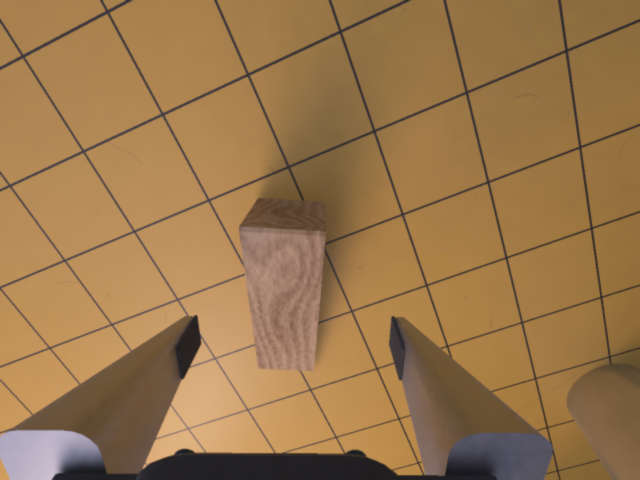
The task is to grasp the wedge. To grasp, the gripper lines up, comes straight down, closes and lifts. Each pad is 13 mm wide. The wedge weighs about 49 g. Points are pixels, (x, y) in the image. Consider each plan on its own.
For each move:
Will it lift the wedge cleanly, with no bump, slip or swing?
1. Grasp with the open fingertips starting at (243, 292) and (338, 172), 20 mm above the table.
No.
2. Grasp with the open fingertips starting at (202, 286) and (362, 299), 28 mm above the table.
Yes.
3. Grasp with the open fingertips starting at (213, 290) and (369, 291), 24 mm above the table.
Yes.
